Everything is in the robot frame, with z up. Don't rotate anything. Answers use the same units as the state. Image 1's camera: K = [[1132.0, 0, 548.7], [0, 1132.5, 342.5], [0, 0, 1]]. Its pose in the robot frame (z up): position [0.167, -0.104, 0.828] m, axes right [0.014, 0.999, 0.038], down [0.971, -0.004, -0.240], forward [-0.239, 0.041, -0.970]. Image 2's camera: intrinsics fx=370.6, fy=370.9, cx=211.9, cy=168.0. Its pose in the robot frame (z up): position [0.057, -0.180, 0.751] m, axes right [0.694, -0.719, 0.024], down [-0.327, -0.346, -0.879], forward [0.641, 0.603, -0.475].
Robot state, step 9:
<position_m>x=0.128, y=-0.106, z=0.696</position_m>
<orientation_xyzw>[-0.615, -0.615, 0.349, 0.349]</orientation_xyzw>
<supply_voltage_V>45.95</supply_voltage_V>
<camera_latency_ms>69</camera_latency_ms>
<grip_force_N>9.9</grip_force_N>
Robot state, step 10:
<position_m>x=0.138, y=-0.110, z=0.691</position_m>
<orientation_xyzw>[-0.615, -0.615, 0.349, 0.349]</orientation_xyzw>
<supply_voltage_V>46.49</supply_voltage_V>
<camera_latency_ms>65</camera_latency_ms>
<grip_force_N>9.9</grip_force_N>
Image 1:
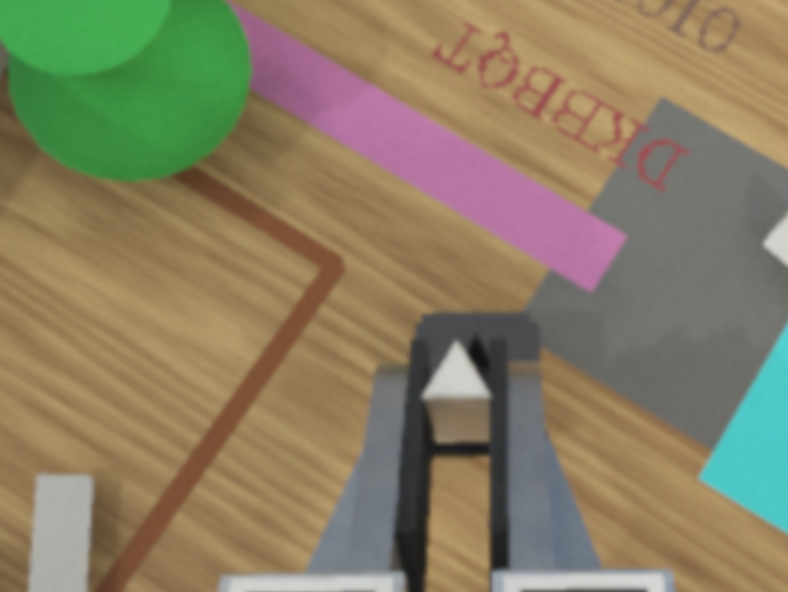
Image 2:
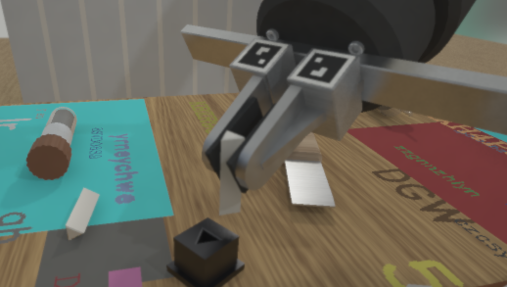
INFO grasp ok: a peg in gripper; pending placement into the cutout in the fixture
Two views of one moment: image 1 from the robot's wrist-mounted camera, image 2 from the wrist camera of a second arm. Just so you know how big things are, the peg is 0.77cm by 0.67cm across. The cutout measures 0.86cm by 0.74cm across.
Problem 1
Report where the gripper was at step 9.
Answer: x=0.128, y=-0.106, z=0.696

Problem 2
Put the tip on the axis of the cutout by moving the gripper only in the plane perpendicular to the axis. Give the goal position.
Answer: x=0.129, y=-0.109, z=0.691
